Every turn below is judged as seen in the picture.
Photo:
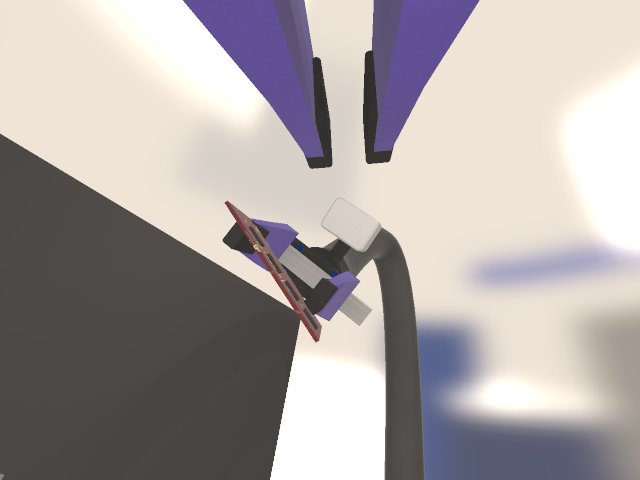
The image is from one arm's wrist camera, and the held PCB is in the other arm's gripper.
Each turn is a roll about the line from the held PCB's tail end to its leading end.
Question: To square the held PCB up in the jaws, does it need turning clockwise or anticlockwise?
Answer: anticlockwise

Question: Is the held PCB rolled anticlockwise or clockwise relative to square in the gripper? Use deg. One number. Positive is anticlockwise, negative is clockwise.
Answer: -18
